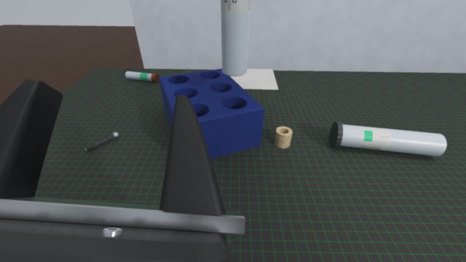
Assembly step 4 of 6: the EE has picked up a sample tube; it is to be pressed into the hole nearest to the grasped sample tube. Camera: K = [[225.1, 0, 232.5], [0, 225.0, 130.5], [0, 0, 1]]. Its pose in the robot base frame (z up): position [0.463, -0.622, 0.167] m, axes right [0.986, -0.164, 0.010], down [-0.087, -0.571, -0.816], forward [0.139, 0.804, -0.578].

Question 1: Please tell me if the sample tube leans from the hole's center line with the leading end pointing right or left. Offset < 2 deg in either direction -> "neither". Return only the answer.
neither

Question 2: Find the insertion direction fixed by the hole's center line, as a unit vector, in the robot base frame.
[0.00, 0.00, -1.00]

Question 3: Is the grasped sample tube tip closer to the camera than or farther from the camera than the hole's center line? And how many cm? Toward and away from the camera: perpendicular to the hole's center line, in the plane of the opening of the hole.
Unclear from this view: somewhere between 0.30 cm closer and 0.70 cm farther. A closer look or another angle would help.

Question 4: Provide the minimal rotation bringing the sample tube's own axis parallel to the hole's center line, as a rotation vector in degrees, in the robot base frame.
[0, 0, 0]
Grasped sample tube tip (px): (234, 72)
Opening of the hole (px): (234, 102)
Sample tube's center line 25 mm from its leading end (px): (234, 46)
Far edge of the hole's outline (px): (234, 97)
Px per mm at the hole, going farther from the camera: 0.4
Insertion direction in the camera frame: [-0.01, 0.82, 0.58]
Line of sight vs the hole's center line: 62 deg
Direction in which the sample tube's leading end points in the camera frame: [-0.01, 0.82, 0.58]
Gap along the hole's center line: 3.47 cm
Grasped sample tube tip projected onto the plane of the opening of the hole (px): (234, 103)
